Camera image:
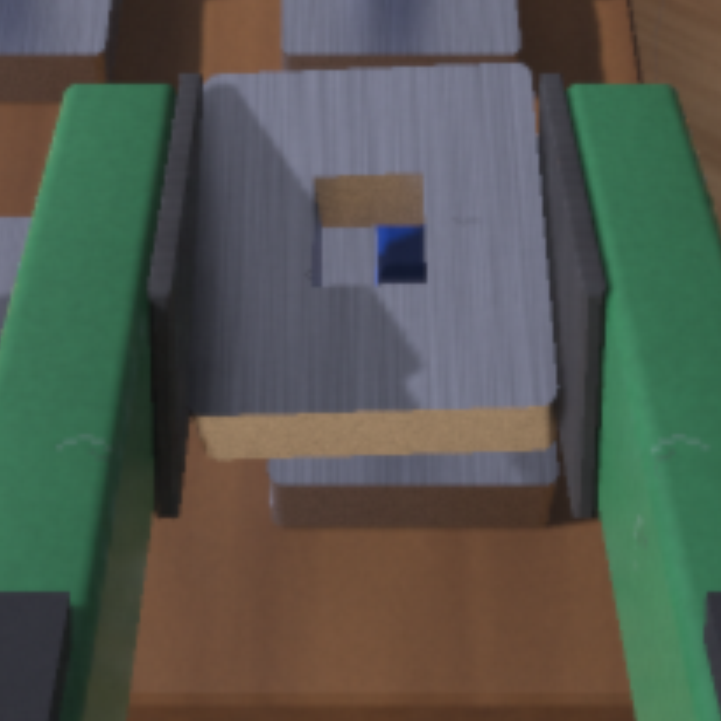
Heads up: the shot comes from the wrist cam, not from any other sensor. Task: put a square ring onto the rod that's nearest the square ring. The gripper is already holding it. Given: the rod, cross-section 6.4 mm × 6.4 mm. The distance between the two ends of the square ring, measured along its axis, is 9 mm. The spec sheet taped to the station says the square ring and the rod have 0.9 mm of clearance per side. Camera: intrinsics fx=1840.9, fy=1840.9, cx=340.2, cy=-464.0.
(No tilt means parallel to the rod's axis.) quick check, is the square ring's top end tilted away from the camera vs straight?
no
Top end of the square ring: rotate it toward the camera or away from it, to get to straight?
Away
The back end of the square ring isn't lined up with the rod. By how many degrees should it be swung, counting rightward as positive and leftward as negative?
+3.8°
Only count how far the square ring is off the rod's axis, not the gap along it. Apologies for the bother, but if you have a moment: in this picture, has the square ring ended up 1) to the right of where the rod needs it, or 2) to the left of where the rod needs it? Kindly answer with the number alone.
2
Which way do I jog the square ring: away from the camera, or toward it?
away
